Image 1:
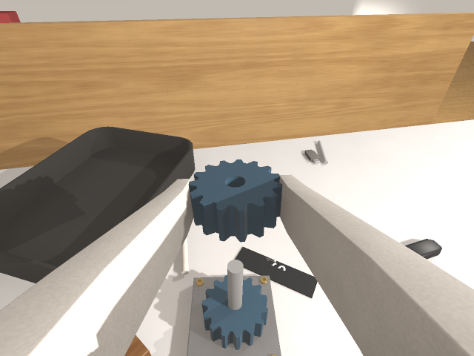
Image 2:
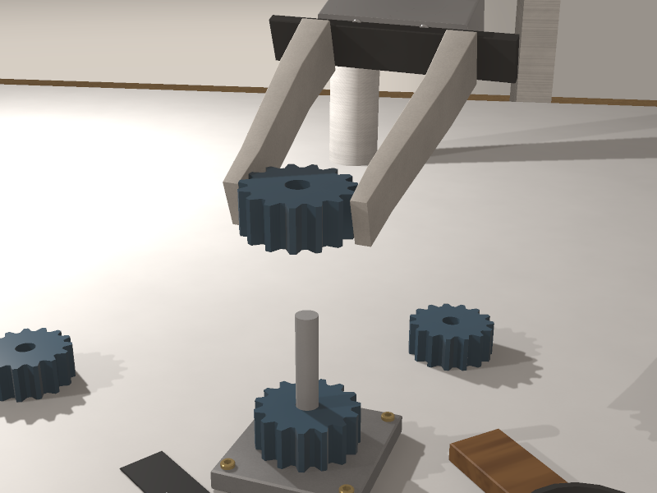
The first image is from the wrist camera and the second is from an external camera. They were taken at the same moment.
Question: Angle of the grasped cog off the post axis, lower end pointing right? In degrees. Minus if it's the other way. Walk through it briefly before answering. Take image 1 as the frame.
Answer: Lower end at (236, 210)
10 mm back along its center line: (235, 195)
If it were straight, that would be at (236, 196)
The difference has a component of 0.7 px left
At about 1.91 px/mm, that's 0.7 / 1.91 = 0.4 mm
Its top leans asin(0.4 / 10) = 2° that way, so its lower end points right
=> 2

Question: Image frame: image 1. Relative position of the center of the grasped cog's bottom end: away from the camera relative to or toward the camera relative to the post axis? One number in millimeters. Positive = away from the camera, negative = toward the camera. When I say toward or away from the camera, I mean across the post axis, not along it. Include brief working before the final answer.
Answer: Image 1: lower end at (236, 210), post at (235, 266)
Image 2: lower end at (298, 228), post at (306, 314)
Let g be the gap along the axis, d the offset away from image 1's camera, and s the offset to the right in image 1
s ≈ 0.4 mm
In image 1 it looks 29.0 mm out along the axis: 0.58 g + 0.82 d = 29.0
In image 2 it looks 34.3 mm out along the axis: 0.91 g - 0.39 d + 0.17 s = 34.3
Solving: g = 40.5 mm, d = 6.7 mm
=> 6.7
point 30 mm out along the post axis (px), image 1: (235, 233)
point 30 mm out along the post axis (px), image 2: (306, 248)
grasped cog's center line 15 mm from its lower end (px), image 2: (297, 194)
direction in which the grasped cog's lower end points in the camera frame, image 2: [-0.01, 0.90, 0.43]
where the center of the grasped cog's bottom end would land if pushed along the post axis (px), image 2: (299, 321)
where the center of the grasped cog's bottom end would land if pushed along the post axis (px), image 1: (236, 257)
